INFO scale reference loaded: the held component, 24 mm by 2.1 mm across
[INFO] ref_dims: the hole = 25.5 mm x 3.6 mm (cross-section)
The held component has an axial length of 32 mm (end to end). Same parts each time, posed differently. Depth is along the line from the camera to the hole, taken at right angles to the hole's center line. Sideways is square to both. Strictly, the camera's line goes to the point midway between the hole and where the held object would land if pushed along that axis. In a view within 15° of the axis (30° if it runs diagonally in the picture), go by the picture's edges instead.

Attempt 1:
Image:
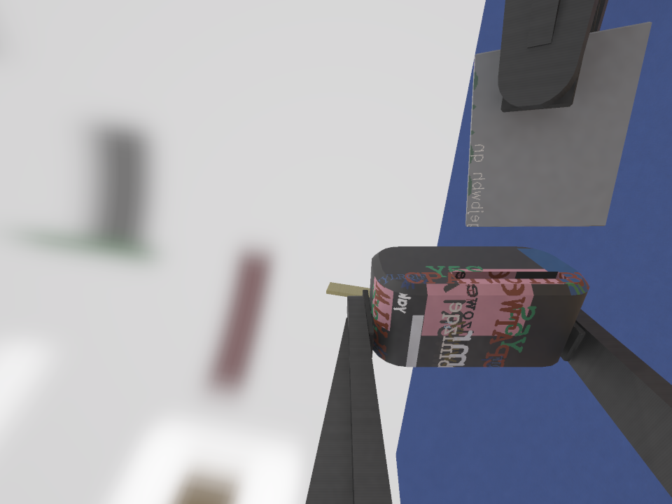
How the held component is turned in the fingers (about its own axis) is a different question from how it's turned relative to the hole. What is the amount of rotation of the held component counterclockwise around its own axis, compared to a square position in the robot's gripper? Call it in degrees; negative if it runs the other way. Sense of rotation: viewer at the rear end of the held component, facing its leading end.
22

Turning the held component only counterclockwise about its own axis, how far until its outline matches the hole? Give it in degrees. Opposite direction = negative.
19

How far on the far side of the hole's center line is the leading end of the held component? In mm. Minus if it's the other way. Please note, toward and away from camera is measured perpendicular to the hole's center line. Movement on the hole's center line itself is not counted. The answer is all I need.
-2.2

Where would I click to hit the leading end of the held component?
[529, 225]

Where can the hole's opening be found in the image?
[508, 275]

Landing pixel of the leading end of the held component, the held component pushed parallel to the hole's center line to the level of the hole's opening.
[513, 280]

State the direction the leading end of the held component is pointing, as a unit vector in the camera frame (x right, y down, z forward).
[0.11, 0.93, 0.36]

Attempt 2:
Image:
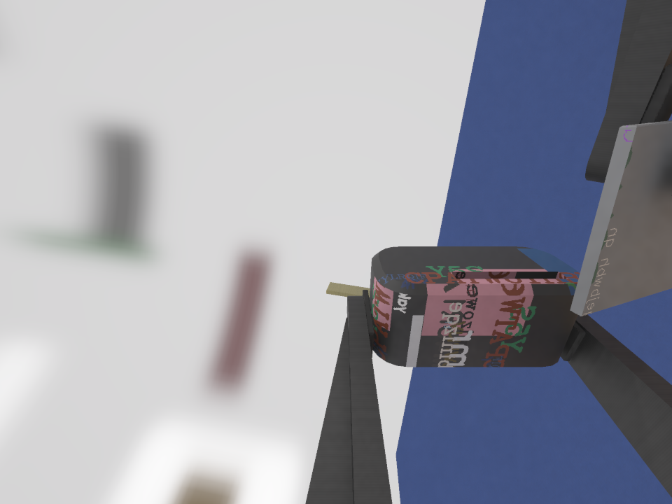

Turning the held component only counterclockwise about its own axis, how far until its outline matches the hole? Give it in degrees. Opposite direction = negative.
-17

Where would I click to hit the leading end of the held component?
[622, 299]

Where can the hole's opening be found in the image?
[508, 275]

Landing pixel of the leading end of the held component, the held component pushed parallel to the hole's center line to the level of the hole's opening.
[620, 304]

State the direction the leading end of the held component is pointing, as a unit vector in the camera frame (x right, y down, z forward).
[0.08, 0.92, 0.39]

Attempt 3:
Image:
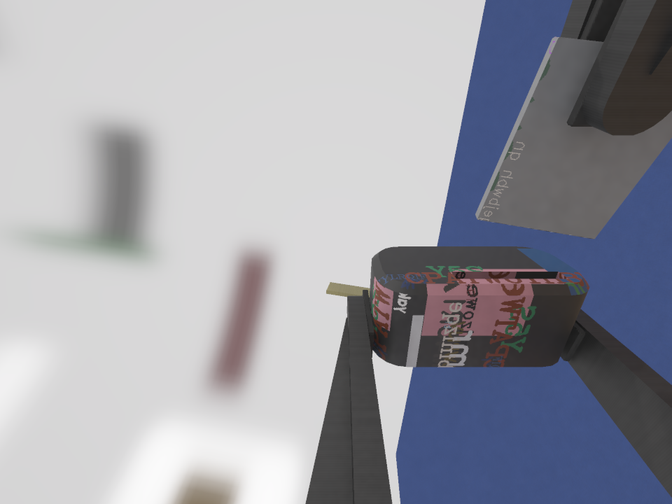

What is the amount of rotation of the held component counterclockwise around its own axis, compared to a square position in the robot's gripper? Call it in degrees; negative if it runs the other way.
-10

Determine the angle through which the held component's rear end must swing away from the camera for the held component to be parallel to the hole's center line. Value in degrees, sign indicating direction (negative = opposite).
7

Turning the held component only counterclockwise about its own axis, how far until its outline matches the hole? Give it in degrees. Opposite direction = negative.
9

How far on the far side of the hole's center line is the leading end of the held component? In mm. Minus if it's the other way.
1.4

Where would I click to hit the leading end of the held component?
[532, 227]

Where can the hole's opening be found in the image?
[508, 275]

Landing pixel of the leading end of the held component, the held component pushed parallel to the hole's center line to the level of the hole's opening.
[518, 275]

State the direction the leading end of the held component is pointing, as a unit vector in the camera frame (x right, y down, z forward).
[-0.10, 0.79, 0.60]
